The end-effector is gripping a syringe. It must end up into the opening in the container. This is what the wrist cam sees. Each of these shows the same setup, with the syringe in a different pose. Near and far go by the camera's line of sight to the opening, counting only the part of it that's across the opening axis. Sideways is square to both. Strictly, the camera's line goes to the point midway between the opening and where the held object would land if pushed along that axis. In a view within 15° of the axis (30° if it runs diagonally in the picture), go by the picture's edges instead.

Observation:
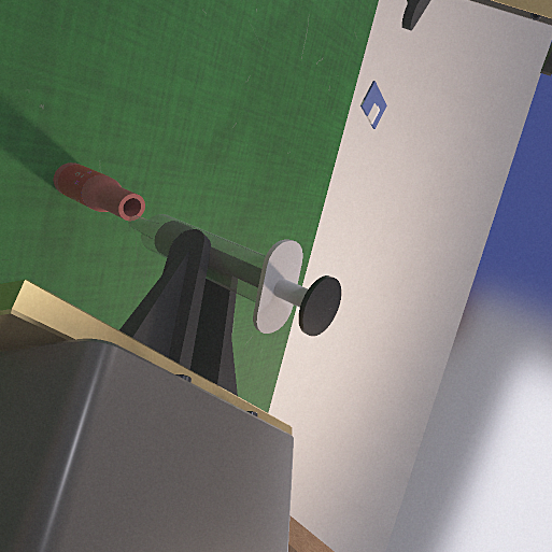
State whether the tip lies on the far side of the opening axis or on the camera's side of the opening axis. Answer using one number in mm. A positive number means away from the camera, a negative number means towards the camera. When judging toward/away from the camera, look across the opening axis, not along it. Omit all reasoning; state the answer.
-0.9

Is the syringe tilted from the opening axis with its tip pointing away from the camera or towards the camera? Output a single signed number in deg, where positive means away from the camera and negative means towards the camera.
+2

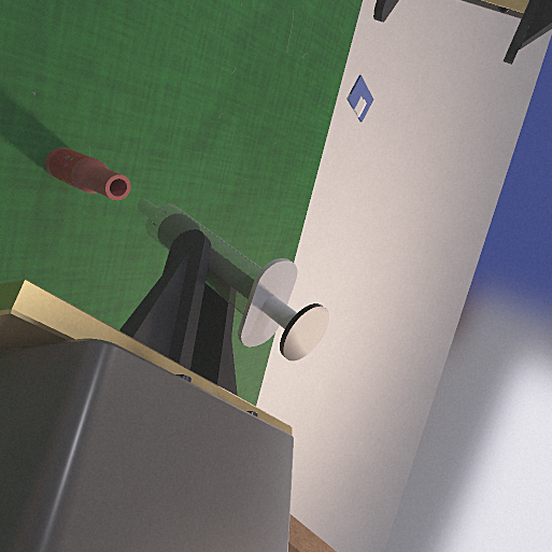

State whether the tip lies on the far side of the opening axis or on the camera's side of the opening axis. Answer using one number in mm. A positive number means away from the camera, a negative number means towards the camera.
-3.2

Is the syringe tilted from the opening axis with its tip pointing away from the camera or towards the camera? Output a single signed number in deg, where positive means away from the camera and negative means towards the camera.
+2

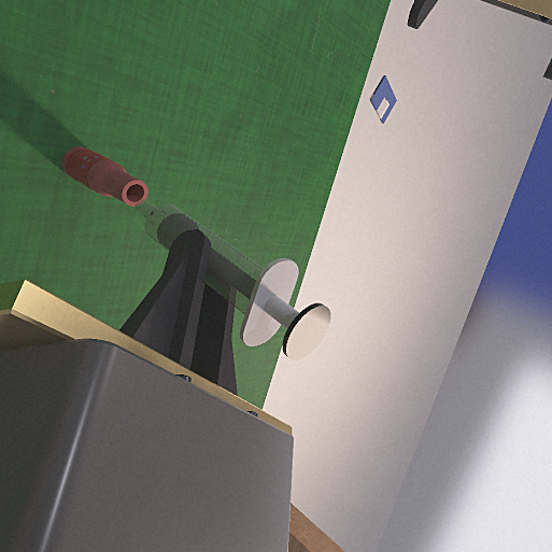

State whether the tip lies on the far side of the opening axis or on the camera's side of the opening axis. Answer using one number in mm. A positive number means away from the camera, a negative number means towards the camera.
-3.4

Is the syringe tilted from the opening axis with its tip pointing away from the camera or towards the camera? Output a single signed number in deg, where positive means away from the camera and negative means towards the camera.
0

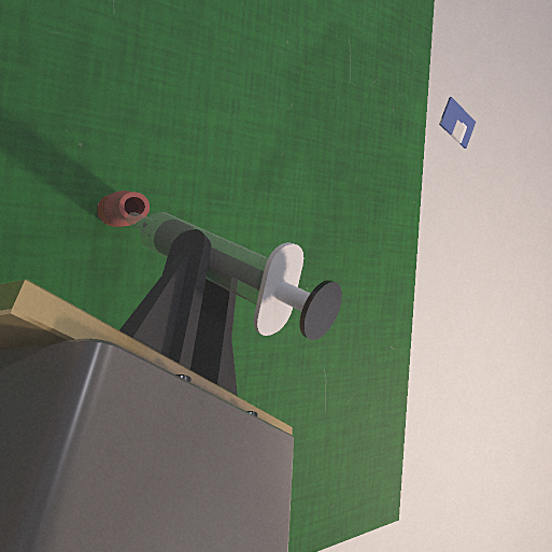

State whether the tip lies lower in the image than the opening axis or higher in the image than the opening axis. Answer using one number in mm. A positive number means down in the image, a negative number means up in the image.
+4.5

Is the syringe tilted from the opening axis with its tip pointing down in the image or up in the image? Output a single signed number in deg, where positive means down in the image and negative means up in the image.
-17

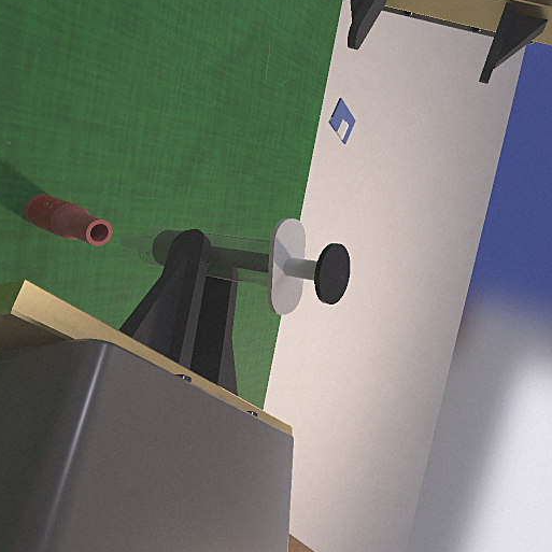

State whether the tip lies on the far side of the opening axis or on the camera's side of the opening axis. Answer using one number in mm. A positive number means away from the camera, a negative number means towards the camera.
-3.3

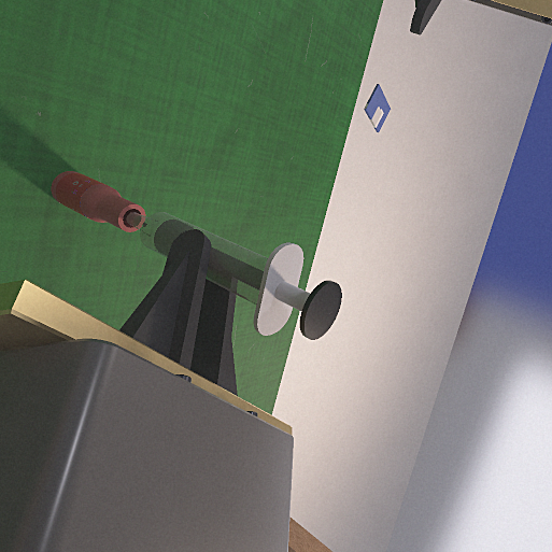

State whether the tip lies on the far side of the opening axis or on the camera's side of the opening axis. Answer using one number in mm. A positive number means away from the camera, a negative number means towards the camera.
0.0

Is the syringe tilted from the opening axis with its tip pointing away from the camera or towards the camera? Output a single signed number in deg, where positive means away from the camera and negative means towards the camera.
0

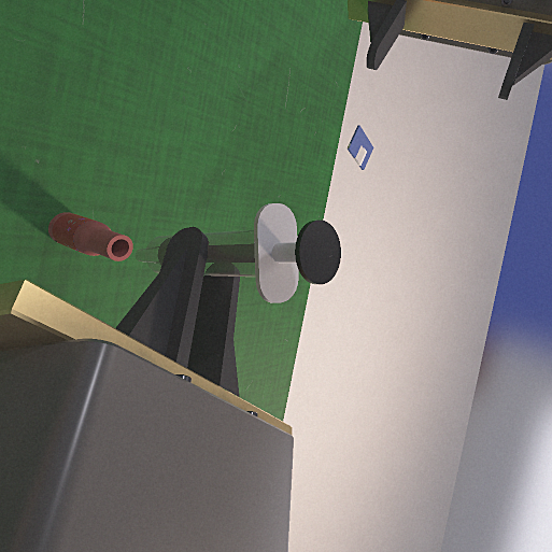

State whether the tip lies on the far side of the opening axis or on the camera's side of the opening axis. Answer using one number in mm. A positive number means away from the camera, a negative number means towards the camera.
-1.3

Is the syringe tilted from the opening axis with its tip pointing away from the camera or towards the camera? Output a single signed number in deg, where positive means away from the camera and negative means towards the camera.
+8

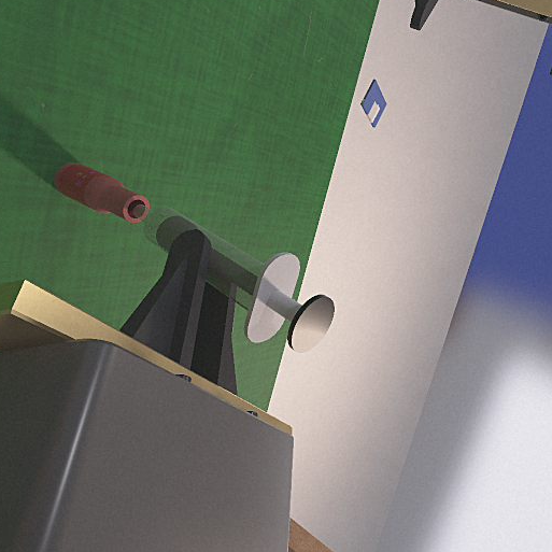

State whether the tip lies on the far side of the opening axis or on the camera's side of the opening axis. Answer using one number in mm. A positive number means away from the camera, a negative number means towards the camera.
-0.2

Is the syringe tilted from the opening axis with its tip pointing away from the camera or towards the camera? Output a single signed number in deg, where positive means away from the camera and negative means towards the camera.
+2
